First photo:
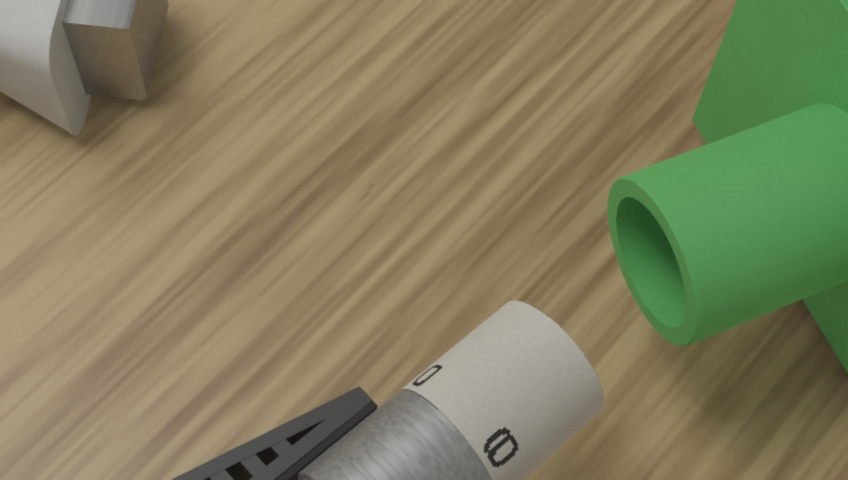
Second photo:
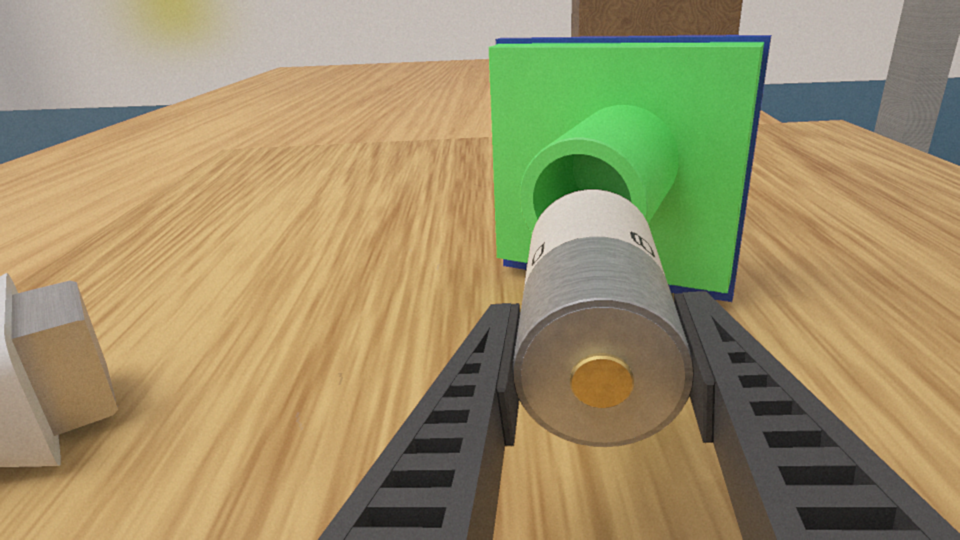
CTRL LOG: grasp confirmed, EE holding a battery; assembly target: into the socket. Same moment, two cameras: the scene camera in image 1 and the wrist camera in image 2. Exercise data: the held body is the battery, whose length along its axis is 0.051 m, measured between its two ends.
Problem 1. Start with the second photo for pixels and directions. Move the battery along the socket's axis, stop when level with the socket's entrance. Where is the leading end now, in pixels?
(619, 209)

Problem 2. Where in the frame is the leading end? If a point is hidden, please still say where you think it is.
(590, 246)

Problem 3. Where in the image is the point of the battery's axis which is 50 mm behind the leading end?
(601, 378)

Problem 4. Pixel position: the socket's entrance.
(580, 204)

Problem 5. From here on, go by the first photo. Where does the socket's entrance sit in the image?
(649, 262)

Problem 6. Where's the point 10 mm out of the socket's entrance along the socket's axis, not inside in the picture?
(603, 280)

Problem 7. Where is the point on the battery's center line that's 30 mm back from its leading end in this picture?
(432, 460)

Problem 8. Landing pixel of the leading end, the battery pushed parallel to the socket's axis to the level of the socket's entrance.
(675, 308)

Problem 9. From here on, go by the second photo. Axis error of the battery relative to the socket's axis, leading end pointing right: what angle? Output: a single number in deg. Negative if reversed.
-18

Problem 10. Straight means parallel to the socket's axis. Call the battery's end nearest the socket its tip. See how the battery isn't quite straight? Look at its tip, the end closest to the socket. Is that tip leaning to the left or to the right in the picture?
Left

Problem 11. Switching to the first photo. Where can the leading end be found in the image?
(553, 356)
